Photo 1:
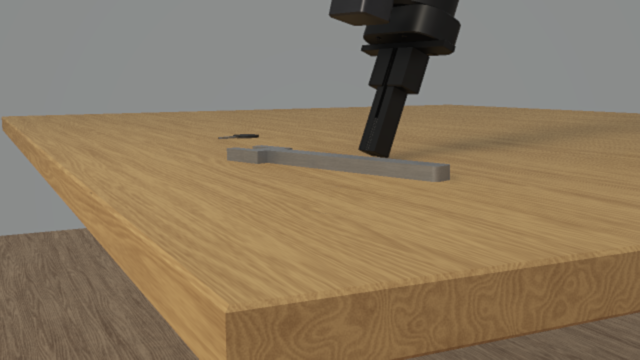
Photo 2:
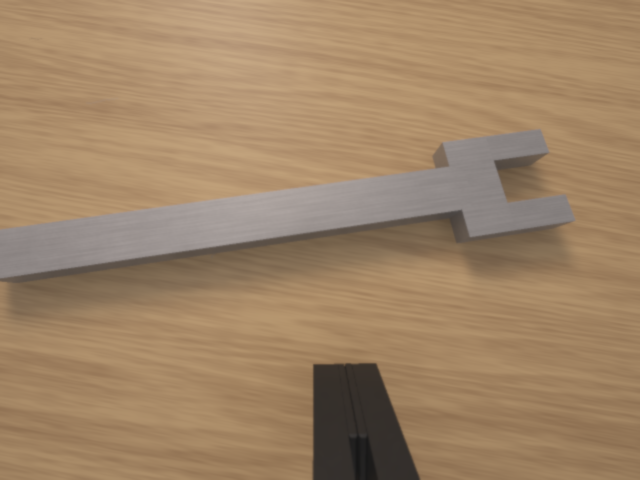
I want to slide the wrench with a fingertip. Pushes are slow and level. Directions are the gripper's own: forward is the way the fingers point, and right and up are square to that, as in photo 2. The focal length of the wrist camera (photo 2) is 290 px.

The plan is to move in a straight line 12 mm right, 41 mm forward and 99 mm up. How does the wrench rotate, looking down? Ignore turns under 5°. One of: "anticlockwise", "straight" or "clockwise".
anticlockwise

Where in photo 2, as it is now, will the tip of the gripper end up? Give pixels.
(363, 117)

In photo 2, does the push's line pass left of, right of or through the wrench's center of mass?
Right of it
